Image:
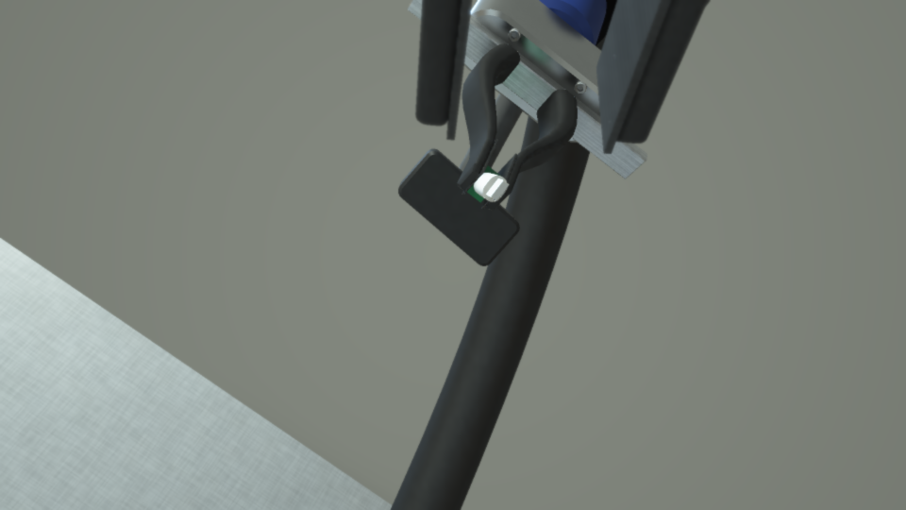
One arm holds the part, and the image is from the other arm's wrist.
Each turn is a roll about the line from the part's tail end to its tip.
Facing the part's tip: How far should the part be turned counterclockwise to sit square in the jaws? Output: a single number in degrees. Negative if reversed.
2
